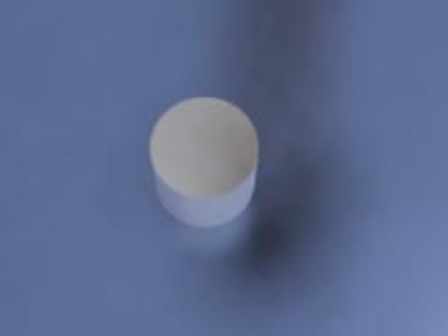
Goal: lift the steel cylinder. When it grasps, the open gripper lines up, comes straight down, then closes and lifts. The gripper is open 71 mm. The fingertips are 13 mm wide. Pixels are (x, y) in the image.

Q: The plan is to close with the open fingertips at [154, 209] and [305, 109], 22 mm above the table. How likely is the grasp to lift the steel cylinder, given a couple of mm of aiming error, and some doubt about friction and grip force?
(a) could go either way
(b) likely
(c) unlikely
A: b
